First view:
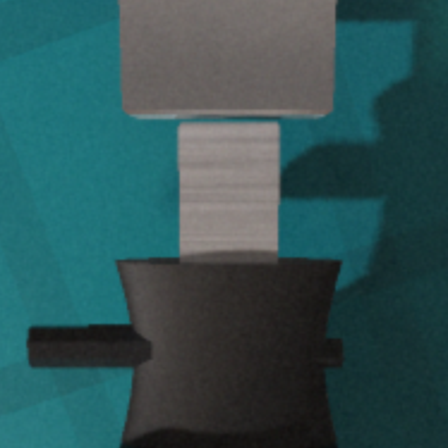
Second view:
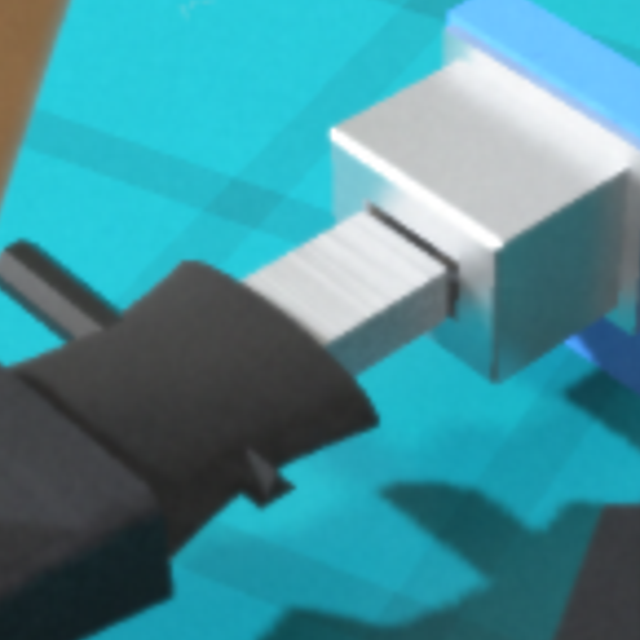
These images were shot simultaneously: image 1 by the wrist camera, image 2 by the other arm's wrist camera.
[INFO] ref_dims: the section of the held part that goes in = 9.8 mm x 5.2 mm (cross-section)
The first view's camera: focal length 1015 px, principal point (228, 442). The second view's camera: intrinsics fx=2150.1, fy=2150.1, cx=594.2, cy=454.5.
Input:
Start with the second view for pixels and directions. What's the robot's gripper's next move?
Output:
It's lined up and straight, so guide it straight in.
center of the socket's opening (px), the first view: (227, 116)
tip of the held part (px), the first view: (229, 123)
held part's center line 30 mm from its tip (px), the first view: (228, 415)
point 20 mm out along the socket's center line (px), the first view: (227, 317)
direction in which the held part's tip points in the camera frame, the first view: [0.00, -0.96, -0.28]
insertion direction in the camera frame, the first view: [0.00, -0.96, -0.28]
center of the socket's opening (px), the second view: (411, 260)
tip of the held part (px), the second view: (406, 263)
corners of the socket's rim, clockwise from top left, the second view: (367, 201), (456, 263), (455, 318), (368, 257)
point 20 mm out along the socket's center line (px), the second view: (214, 377)
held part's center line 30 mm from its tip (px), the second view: (101, 448)
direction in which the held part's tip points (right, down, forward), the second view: [0.69, -0.49, 0.53]
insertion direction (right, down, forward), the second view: [0.69, -0.49, 0.54]
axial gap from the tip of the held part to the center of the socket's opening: 0.6 mm
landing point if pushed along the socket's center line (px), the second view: (412, 260)
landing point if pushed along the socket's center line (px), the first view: (229, 116)
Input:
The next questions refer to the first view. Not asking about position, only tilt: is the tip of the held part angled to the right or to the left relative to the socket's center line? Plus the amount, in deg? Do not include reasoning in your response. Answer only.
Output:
0.0 deg
